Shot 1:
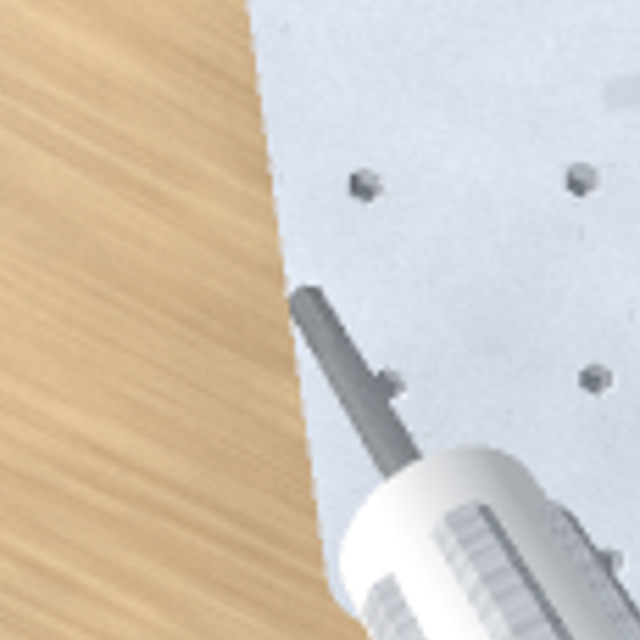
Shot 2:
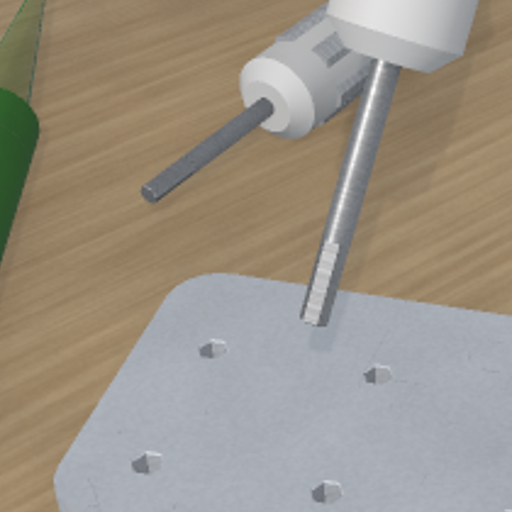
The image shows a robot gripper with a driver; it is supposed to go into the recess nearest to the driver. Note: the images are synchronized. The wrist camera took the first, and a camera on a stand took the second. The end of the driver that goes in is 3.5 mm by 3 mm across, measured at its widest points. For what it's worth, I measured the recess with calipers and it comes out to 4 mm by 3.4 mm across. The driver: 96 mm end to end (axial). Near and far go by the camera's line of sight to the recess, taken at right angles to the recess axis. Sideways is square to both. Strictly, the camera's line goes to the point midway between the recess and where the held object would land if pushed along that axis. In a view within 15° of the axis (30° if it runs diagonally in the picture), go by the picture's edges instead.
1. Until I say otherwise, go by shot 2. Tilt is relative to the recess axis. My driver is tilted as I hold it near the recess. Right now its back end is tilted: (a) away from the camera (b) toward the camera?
a
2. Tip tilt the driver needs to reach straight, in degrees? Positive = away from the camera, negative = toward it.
+25.9°
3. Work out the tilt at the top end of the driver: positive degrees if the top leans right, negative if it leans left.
+19.8°
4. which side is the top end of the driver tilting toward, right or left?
right
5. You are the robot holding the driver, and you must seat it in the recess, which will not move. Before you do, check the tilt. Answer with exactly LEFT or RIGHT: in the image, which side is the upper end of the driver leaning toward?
RIGHT
